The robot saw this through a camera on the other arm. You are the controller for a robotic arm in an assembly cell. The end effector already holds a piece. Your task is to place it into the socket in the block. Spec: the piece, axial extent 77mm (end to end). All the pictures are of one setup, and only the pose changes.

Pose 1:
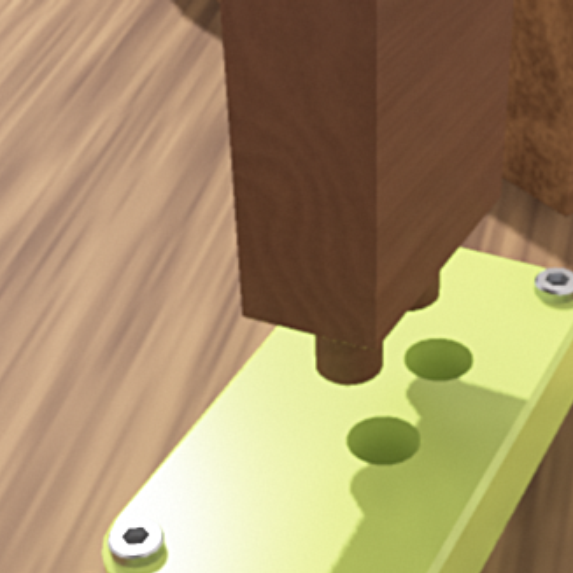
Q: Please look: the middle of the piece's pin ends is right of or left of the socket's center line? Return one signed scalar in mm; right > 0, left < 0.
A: -4.2

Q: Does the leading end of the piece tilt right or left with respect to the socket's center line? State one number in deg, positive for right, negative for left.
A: 0
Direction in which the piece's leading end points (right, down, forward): [0.00, 0.77, 0.63]

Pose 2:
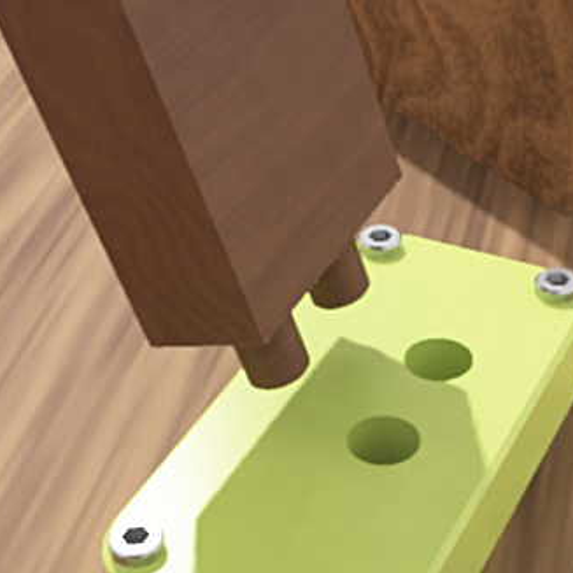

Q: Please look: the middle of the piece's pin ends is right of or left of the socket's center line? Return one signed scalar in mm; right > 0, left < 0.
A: -12.8

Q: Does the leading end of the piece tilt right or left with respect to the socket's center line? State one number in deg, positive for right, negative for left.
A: +17
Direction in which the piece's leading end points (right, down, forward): [0.30, 0.78, 0.55]

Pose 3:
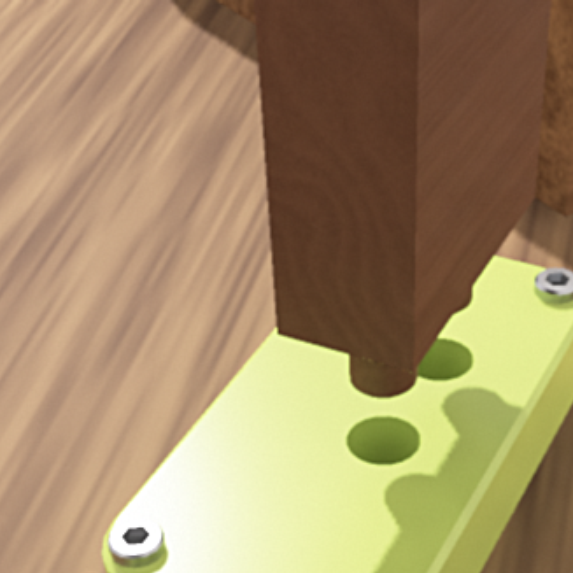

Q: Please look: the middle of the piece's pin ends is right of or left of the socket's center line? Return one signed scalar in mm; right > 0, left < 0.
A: 0.0

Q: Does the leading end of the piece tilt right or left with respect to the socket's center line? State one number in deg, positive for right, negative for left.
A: 0
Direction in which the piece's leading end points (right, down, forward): [0.01, 0.73, 0.68]

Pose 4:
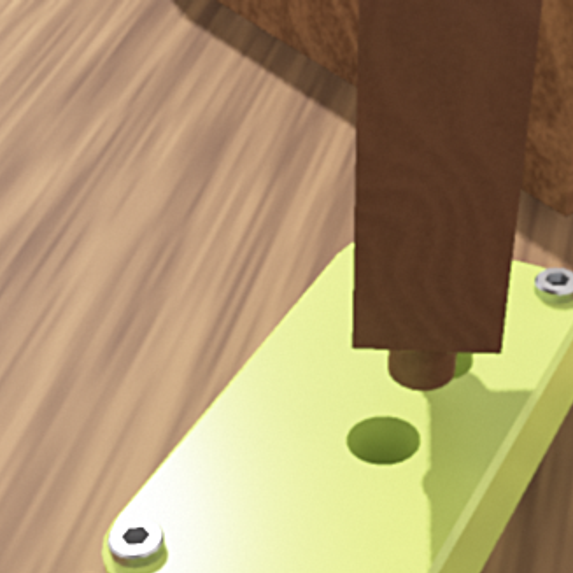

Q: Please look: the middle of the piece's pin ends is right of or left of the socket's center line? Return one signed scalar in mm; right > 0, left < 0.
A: +1.0

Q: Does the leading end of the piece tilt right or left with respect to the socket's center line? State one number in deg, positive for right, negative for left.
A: -2
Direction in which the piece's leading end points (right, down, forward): [-0.03, 0.73, 0.68]

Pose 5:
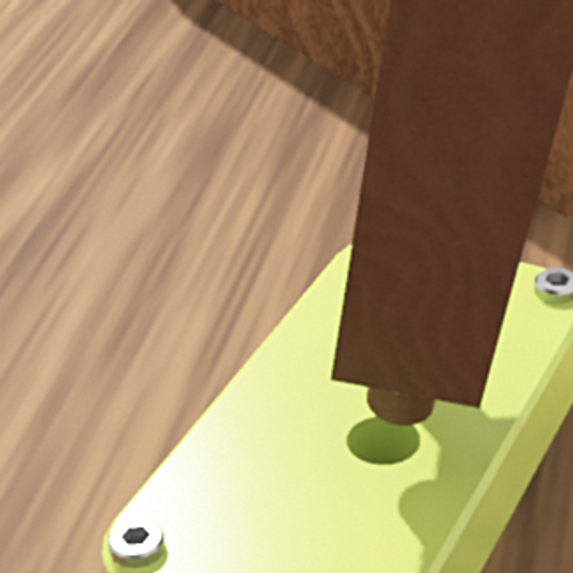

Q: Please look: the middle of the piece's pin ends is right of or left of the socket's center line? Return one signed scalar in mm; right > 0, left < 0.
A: -0.7

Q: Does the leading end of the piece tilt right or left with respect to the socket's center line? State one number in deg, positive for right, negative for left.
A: -9
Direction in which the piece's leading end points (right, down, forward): [-0.14, 0.68, 0.72]

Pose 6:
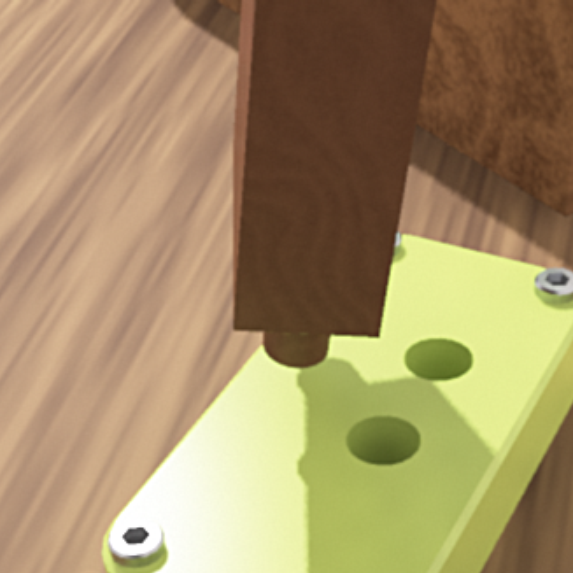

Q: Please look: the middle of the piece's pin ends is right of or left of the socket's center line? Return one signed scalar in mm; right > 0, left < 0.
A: -15.1

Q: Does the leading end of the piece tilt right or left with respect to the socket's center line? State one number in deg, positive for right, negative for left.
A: -8
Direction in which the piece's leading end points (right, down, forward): [-0.12, 0.69, 0.71]
